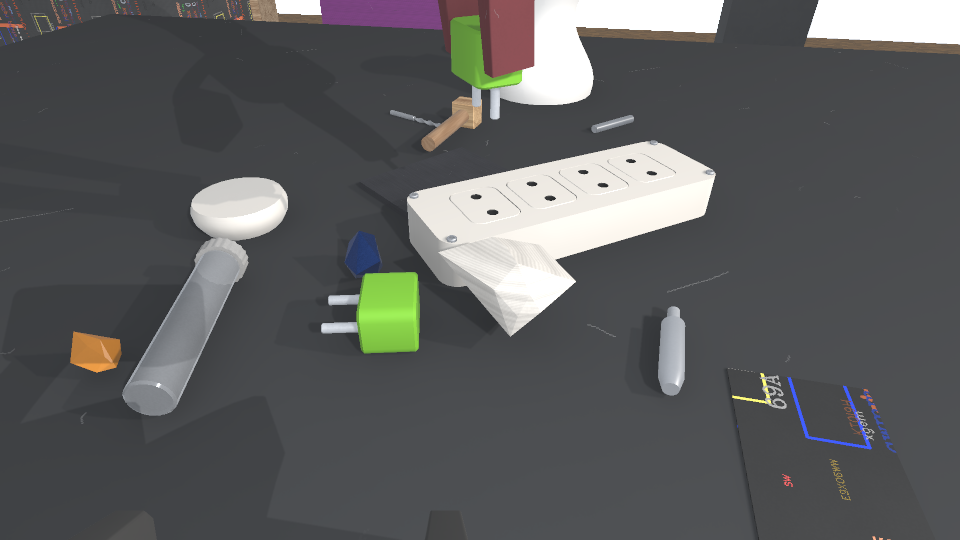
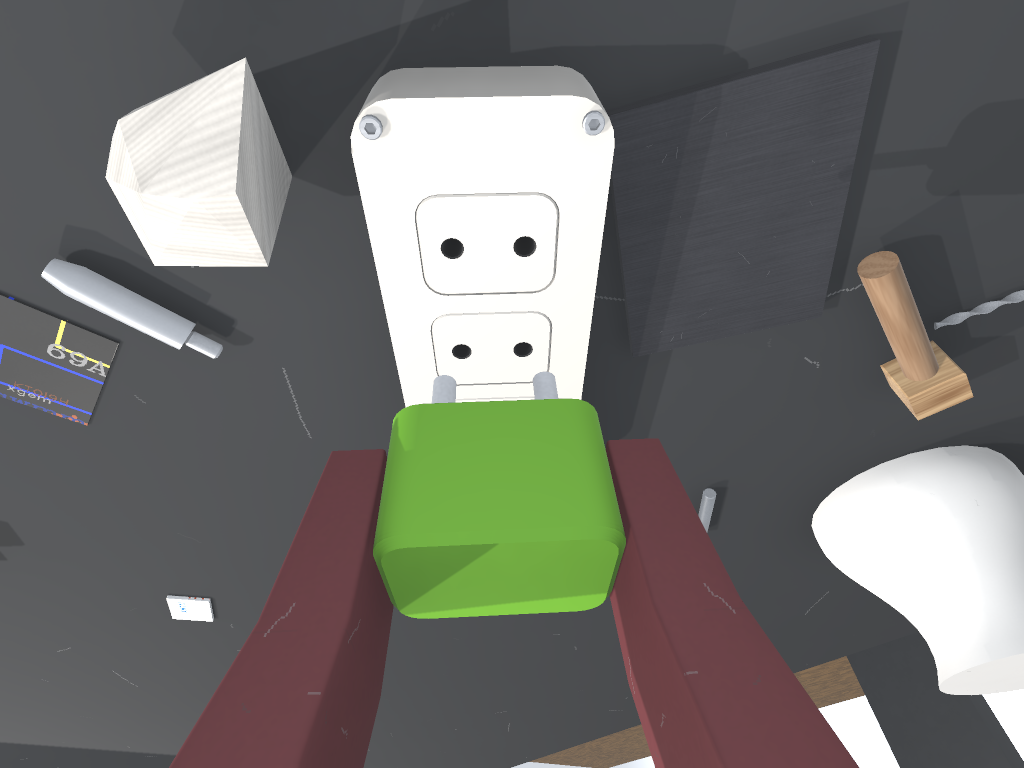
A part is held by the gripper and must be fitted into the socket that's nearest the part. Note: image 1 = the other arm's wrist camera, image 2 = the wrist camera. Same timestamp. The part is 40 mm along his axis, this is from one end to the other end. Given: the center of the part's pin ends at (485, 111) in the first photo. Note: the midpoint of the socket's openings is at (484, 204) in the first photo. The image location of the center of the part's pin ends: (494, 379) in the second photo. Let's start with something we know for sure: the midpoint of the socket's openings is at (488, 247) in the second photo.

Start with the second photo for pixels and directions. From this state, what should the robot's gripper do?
It's lined up and straight, so slide it straight in.
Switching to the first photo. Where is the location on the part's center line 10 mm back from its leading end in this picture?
(485, 91)
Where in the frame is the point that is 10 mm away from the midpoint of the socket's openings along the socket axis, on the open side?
(484, 187)
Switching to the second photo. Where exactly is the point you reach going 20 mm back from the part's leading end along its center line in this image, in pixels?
(497, 463)
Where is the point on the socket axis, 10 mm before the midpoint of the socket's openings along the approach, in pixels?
(489, 268)
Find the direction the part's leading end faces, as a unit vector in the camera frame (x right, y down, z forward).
[-0.05, -0.69, 0.72]
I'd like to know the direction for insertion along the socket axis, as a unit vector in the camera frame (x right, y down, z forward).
[-0.05, -0.70, 0.72]
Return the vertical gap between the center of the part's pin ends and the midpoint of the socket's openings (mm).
50.1 mm
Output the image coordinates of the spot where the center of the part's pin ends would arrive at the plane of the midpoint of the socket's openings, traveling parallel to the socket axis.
(489, 247)
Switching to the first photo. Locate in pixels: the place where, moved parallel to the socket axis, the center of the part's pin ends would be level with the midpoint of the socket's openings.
(484, 204)
